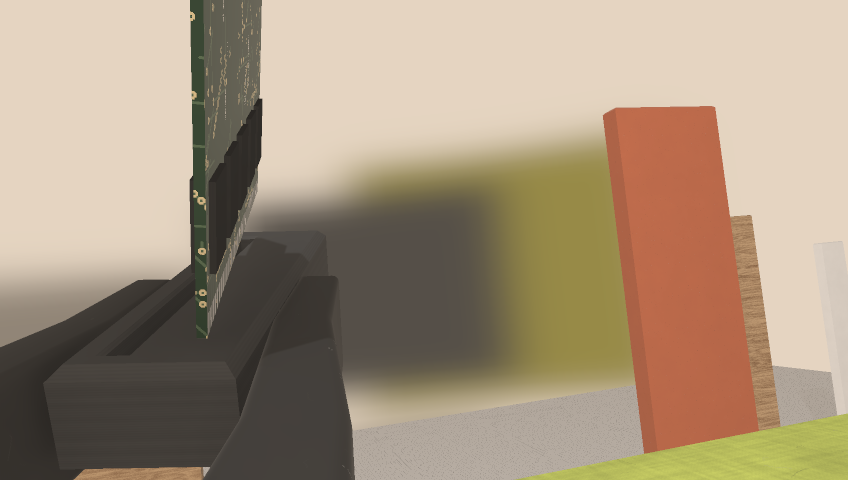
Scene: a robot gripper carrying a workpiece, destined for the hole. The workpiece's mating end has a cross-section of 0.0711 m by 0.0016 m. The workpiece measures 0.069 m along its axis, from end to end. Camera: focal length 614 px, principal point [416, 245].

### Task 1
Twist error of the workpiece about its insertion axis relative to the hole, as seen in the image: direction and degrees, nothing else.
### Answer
counterclockwise 8°
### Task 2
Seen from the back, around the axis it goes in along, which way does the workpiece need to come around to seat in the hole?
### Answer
Clockwise
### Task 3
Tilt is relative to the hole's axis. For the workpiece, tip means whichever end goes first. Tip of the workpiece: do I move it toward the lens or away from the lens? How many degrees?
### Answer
Toward the lens, 10°
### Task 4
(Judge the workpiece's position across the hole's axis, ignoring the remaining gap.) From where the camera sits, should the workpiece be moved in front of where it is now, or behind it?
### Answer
behind
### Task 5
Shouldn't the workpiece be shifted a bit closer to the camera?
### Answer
No
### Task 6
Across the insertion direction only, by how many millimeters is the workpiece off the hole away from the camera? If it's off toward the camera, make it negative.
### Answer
-2.7 mm
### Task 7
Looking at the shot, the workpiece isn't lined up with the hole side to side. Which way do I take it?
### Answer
Left
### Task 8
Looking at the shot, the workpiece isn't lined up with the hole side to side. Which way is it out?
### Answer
Right
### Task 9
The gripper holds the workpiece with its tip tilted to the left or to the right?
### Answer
The tip is tilted to the left.
